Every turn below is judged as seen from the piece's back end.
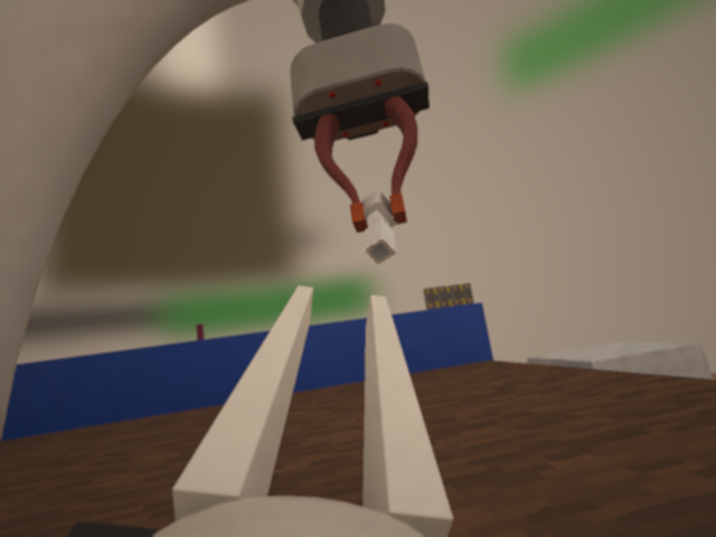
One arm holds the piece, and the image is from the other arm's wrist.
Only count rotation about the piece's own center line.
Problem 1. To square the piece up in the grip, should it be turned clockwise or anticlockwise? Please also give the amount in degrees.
anticlockwise, 26°

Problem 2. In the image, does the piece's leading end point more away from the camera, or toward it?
toward
